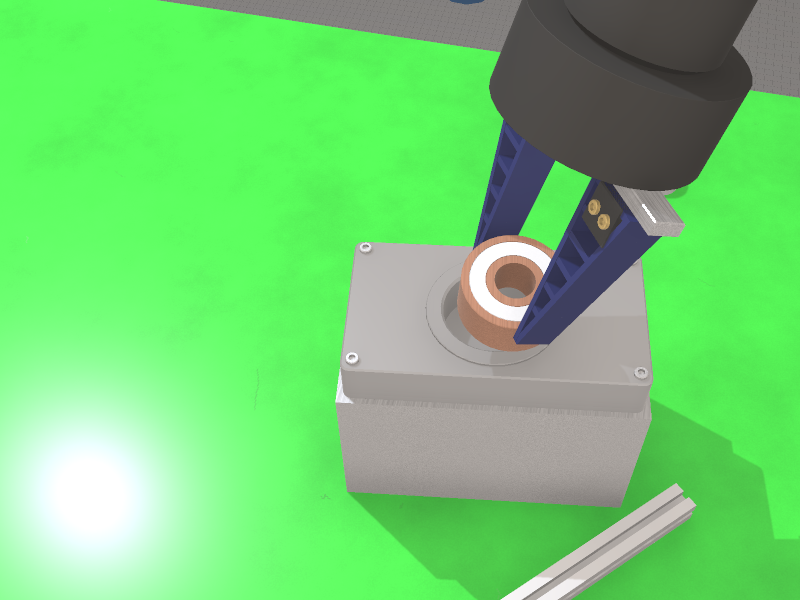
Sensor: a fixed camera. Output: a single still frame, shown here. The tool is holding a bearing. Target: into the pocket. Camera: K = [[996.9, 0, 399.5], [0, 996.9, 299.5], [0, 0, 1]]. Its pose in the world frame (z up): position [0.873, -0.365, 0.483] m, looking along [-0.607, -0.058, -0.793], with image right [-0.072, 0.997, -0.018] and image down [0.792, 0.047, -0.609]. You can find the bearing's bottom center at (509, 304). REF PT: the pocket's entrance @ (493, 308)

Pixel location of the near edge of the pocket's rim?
(488, 349)

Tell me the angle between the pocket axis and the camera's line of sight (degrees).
37

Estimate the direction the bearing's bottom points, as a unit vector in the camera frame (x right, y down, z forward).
[-0.03, 0.48, 0.87]

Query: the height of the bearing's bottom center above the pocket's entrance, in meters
0.0236

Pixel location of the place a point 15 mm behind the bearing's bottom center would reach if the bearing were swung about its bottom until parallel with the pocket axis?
(511, 283)

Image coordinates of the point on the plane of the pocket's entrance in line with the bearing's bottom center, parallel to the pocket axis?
(505, 336)

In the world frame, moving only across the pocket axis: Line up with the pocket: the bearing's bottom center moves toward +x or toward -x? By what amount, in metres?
0.0154 m -x

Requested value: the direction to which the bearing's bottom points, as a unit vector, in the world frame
[-0.15, -0.05, -0.99]

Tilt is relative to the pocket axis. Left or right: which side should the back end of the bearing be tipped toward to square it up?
Left

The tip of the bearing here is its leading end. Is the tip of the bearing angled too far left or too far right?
Too far left

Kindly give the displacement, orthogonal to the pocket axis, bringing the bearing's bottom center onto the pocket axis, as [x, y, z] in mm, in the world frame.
[-15.4, -5.8, 0.0]

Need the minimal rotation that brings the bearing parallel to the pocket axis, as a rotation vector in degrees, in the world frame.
[3, -8, 0]

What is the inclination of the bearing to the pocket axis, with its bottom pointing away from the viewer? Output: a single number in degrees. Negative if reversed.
8

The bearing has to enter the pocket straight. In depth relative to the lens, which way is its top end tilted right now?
Toward the lens

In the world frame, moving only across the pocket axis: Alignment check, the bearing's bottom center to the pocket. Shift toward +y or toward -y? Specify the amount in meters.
0.0058 m -y

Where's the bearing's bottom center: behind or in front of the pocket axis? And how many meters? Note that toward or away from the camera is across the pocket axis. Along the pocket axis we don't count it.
0.0150 m in front

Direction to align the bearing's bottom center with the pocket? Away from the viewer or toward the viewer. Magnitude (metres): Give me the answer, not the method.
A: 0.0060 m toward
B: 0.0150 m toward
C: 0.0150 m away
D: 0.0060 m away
C
